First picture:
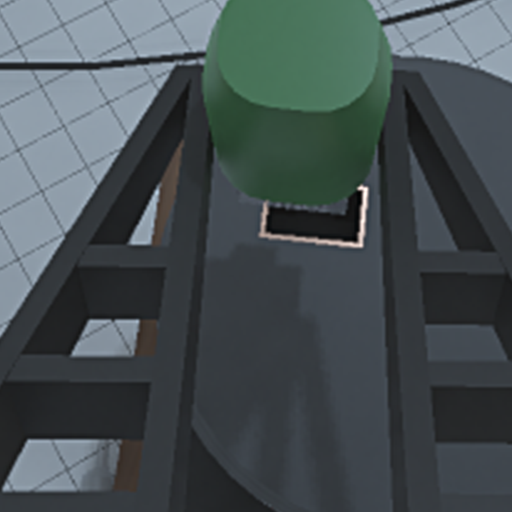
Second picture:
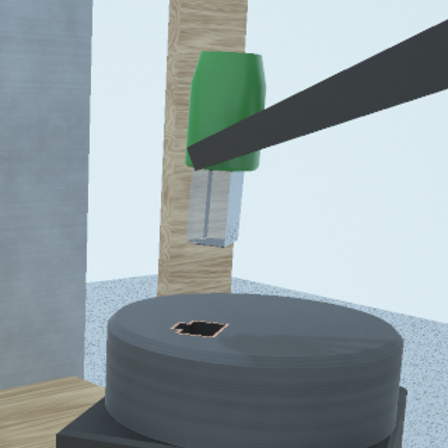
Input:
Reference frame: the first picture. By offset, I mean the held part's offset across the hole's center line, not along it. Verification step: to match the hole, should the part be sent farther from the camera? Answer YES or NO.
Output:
YES
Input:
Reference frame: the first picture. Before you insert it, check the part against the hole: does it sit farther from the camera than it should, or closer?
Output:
Closer
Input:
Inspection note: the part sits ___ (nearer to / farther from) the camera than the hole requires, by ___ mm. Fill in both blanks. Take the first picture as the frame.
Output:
Nearer to, 2.1 mm
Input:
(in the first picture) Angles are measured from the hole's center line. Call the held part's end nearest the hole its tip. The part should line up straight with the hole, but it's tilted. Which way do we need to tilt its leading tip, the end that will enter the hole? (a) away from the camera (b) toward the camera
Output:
b
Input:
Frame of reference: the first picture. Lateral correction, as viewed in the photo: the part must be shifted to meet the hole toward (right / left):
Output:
Right
